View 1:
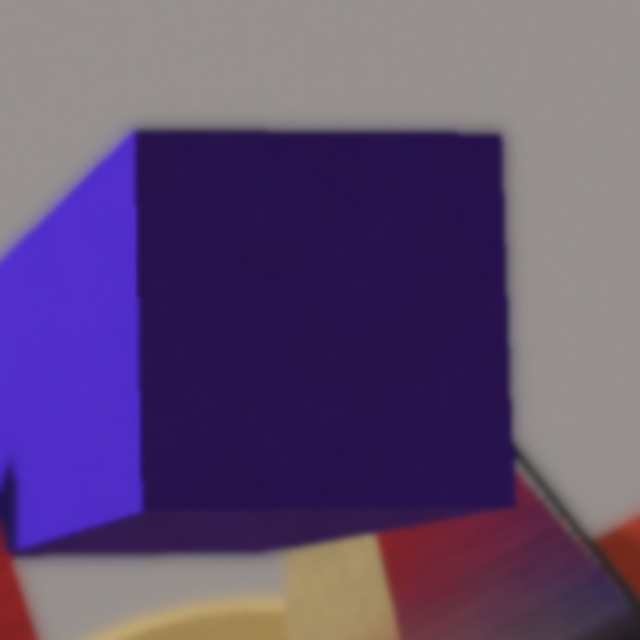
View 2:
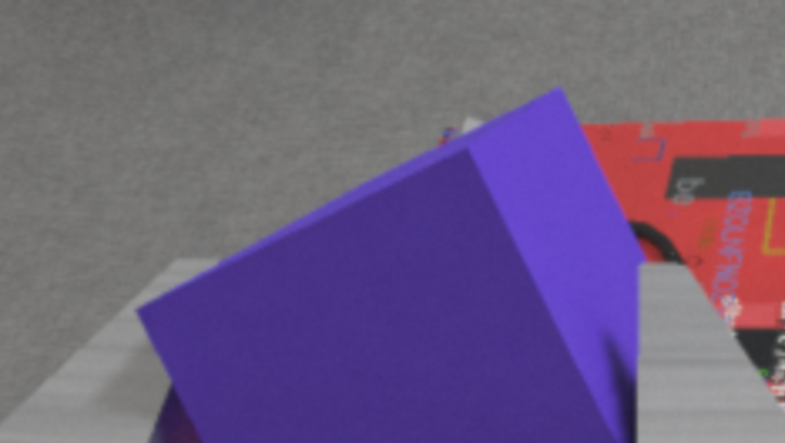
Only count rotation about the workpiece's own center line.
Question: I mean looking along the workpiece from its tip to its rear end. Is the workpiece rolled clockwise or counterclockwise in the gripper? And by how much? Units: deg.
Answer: 26° clockwise
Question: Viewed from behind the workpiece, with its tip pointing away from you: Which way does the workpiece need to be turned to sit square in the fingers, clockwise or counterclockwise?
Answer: clockwise
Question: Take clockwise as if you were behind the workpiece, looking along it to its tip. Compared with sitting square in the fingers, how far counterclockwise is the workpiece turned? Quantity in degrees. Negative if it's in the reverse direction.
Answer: +26
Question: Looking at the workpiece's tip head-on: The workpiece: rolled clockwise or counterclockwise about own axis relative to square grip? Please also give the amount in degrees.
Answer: 26° clockwise
